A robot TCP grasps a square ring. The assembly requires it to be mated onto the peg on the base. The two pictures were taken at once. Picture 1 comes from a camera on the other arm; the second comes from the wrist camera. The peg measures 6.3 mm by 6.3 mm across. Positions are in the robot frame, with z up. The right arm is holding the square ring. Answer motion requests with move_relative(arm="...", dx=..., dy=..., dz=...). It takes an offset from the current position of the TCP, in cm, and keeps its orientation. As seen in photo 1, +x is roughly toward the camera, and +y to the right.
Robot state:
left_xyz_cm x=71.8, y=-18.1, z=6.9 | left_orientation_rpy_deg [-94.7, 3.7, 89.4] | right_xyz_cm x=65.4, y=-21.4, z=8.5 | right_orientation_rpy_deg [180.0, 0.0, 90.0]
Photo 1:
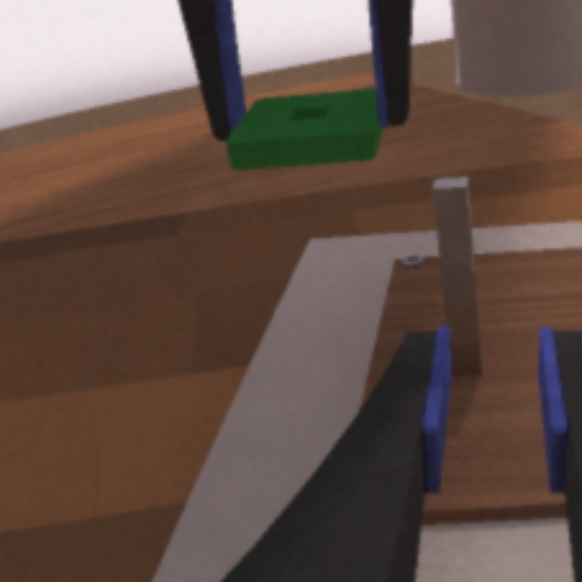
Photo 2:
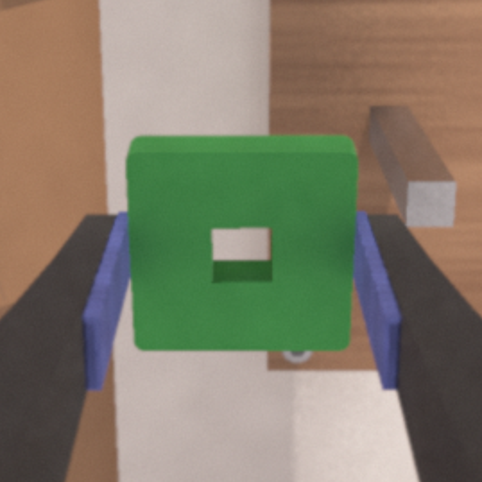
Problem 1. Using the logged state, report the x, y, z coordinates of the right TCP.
x=65.4, y=-21.4, z=8.5
